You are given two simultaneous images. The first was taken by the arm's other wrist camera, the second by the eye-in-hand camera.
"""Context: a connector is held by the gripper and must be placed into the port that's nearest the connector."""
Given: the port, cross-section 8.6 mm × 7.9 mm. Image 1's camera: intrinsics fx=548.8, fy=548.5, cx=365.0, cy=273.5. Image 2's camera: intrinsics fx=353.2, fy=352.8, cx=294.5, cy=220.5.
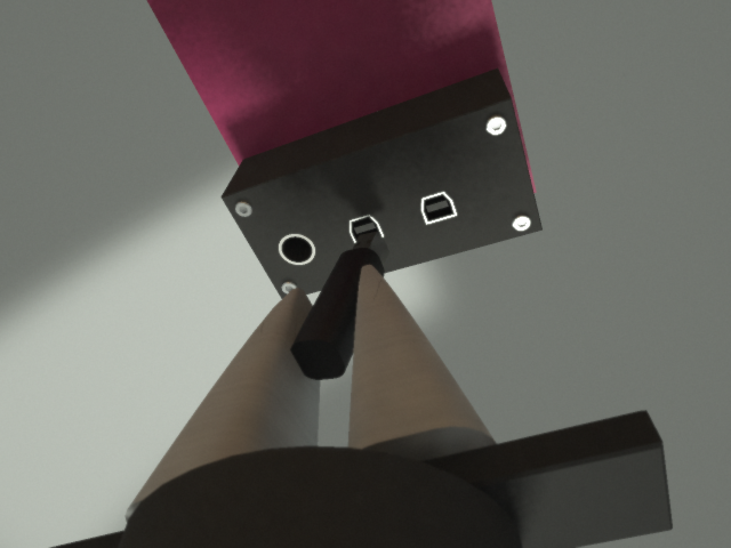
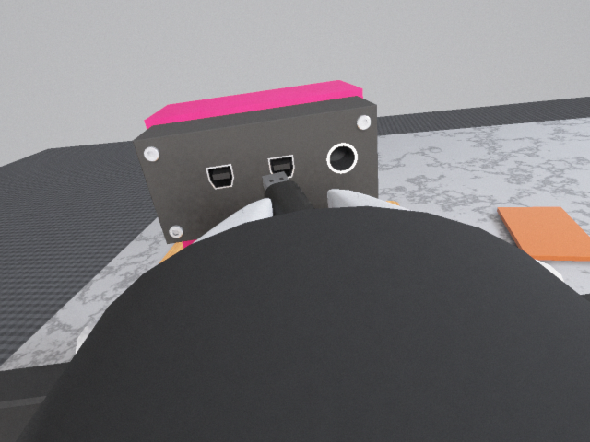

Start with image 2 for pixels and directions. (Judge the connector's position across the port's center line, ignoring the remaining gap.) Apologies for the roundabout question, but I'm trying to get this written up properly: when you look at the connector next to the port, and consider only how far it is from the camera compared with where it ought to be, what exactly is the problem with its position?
It's too far from the camera
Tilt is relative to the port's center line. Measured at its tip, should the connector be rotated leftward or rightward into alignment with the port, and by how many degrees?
Rightward, 9°
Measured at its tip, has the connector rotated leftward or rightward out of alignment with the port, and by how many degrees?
Leftward, 9°
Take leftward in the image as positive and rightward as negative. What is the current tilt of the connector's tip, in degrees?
9°
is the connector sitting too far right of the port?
no
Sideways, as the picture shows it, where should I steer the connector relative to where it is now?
Further right
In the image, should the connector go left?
No
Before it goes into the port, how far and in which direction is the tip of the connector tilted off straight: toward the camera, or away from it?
6° toward the camera
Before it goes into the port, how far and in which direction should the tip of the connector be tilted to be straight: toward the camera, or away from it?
6° away from the camera
